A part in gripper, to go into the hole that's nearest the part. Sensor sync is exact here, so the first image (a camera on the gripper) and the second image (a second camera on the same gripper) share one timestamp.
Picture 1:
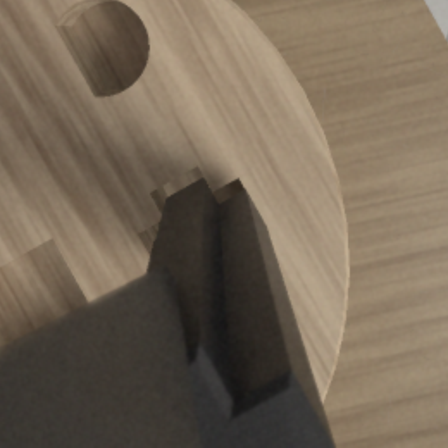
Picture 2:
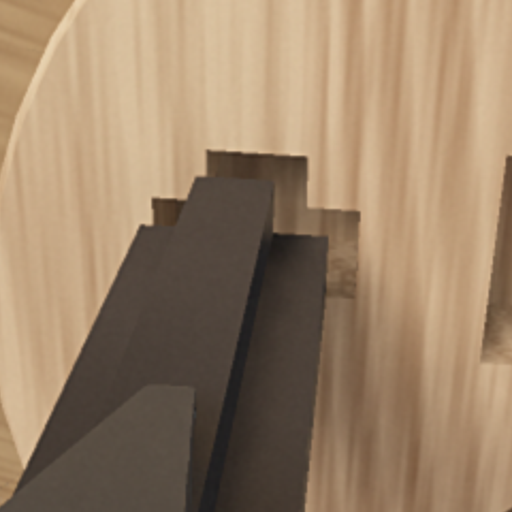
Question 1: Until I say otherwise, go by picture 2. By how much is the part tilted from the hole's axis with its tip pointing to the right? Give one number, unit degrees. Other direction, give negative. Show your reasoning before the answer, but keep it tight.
Tip at (235, 261)
30 mm back along its center line: (207, 365)
If it were straight, that would be at (207, 365)
The difference has a component of 0.0 px to the left
At about 7.96 px/mm, that's 0.0 / 7.96 = 0.0 mm
Its back end leans asin(0.0 / 30) = 0° that way
=> 0
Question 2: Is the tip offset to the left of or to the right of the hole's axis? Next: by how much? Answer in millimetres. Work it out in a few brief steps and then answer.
Tip at (235, 261), hole at (255, 249)
Gap along the axis ≈ 4.8 mm
Pushed straight in, it lands at (239, 247)
Its miss has a component of 16.6 px to the left
Scale that way ≈ 6.52 px/mm
Offset = 16.6 / 6.52 = 2.5 mm
=> 2.5 mm left
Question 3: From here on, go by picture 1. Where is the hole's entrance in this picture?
(201, 230)
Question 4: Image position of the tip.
(210, 231)
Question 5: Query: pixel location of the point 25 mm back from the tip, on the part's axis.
(211, 269)
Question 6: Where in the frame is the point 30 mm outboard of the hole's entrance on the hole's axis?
(200, 274)
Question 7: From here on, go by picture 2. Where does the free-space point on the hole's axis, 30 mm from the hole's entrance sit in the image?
(232, 348)
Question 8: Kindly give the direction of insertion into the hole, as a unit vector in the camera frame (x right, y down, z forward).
[0.00, -0.47, 0.88]
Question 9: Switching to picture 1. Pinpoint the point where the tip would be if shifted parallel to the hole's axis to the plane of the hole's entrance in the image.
(210, 225)
